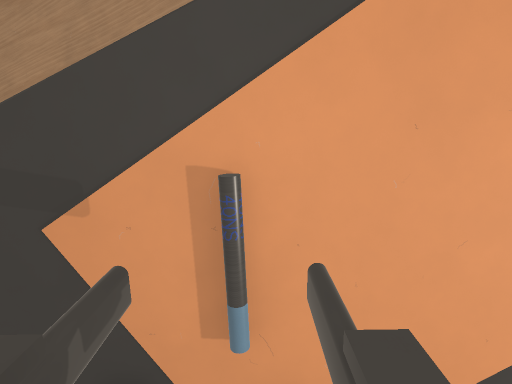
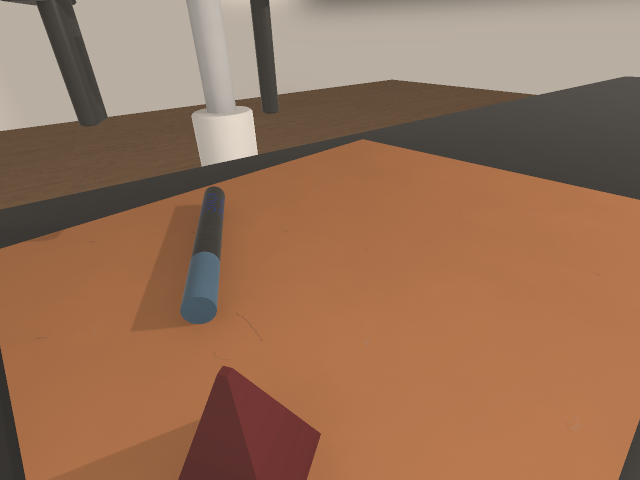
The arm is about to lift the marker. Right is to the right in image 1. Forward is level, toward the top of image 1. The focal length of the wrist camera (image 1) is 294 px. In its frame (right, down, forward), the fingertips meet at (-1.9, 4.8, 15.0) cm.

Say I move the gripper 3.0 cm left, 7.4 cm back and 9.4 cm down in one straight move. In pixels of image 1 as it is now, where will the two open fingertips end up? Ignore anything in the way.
(148, 307) and (251, 306)

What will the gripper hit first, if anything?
The table

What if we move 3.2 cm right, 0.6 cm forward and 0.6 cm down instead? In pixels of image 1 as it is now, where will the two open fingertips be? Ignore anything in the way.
(195, 270) and (366, 268)

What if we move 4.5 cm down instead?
(159, 250) and (295, 248)

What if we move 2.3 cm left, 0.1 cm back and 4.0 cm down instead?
(120, 255) and (260, 253)

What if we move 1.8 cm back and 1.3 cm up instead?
(123, 334) and (310, 332)
